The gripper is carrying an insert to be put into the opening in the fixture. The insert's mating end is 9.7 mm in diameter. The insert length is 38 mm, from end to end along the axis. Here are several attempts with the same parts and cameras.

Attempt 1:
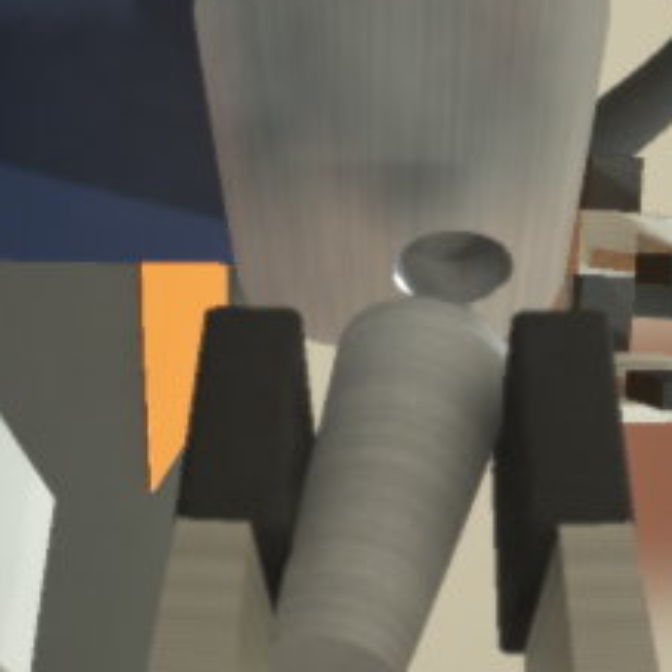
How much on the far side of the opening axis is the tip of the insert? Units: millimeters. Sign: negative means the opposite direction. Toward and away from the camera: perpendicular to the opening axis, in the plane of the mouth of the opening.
0
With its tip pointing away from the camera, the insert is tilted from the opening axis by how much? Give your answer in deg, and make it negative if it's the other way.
17
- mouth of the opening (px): (453, 269)
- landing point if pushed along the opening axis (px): (435, 269)

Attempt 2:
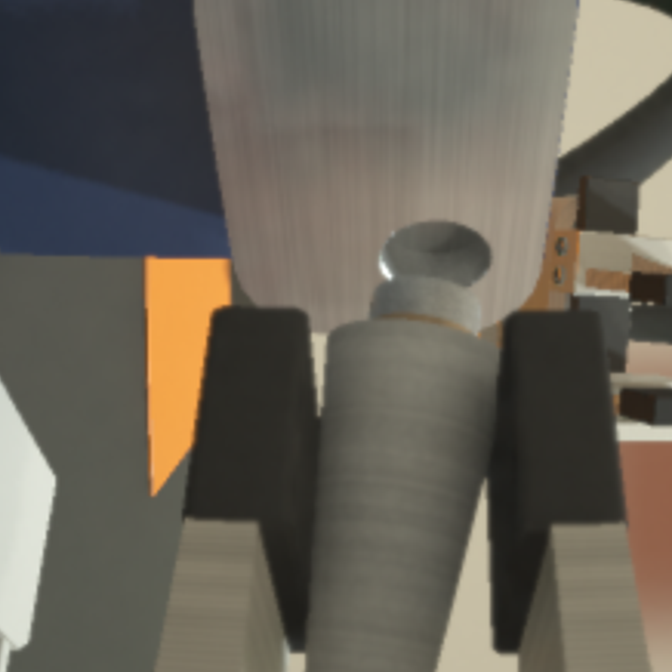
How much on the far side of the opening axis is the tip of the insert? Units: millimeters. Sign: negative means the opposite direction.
-9
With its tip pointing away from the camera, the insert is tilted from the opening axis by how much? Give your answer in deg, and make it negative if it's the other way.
-15
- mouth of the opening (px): (436, 258)
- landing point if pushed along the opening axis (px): (426, 200)

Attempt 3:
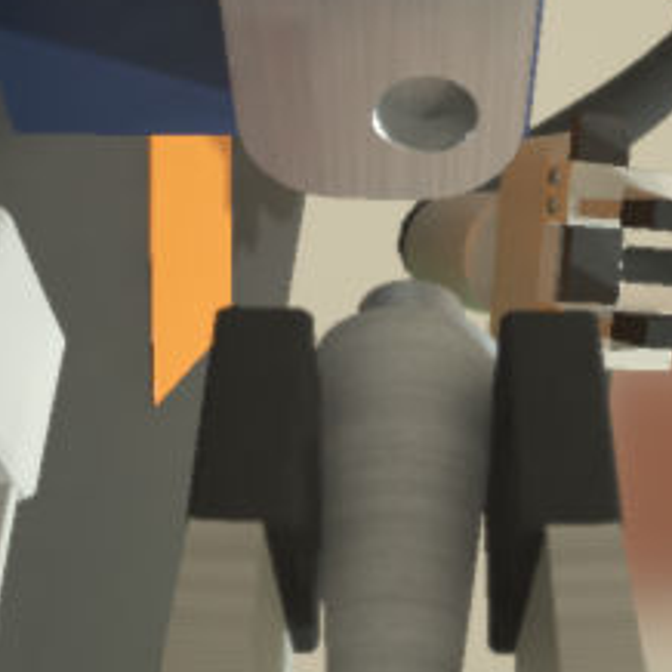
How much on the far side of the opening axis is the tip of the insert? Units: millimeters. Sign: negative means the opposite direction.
-2
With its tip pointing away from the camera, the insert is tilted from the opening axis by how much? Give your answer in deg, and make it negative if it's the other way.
0
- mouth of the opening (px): (426, 115)
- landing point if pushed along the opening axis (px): (412, 102)

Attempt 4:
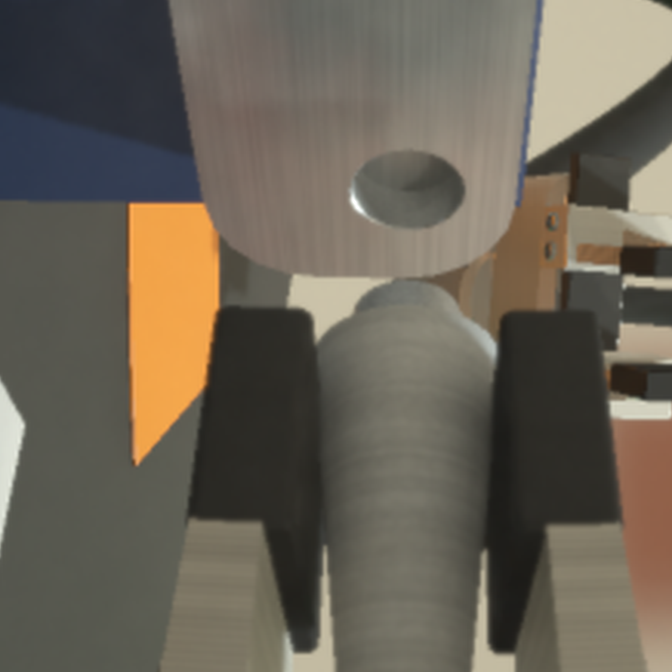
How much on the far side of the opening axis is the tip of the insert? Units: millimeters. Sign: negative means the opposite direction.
0
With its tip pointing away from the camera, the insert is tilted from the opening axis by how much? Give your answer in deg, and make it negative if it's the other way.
0
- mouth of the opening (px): (407, 191)
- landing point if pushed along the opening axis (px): (407, 191)

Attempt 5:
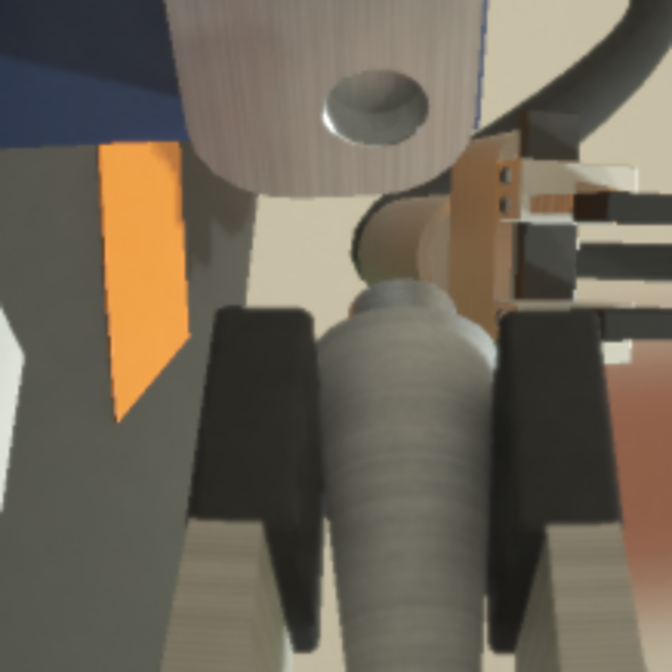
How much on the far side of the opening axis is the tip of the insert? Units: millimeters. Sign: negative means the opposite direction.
-1
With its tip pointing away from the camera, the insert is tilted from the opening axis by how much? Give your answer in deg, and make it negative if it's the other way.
-1
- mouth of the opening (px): (376, 109)
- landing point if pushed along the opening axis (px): (387, 102)

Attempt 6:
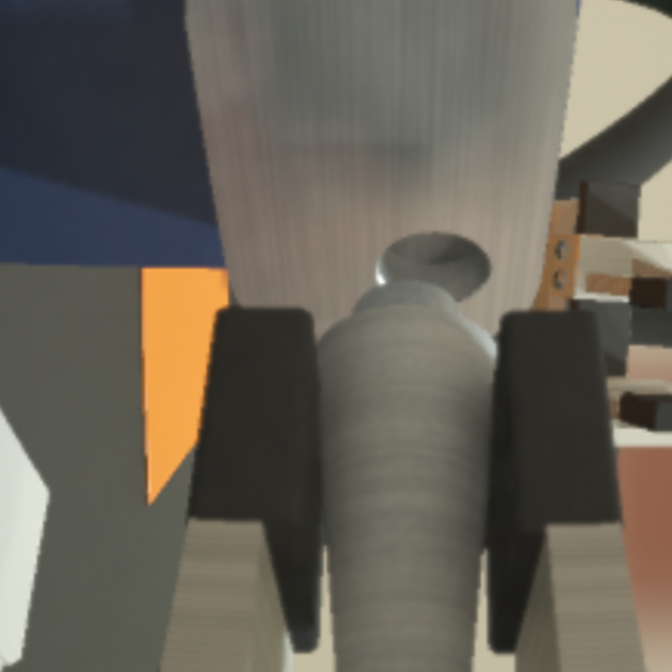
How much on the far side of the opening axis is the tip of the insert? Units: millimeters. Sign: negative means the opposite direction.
-5
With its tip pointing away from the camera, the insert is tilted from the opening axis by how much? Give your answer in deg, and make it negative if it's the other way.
0
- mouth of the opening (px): (433, 270)
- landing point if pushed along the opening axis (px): (407, 233)

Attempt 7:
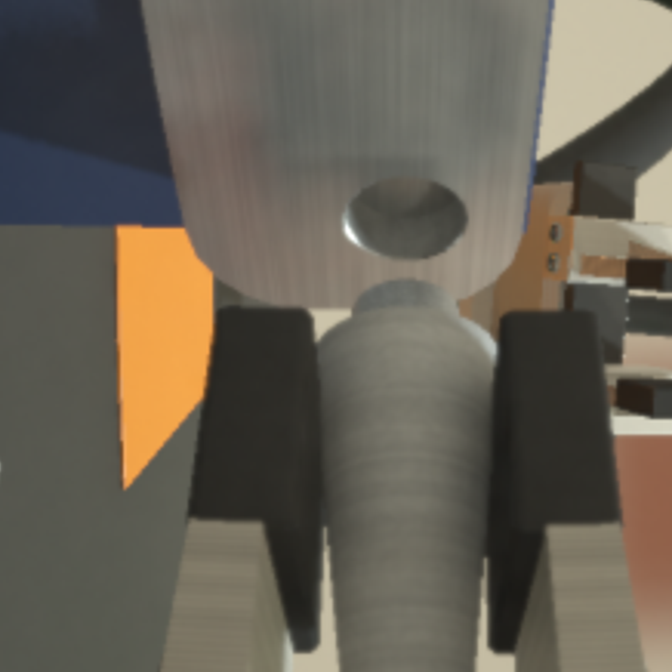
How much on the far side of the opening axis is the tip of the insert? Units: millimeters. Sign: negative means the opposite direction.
4
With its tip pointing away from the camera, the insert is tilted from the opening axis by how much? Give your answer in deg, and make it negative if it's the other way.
-2
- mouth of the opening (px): (406, 220)
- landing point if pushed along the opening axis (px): (406, 247)
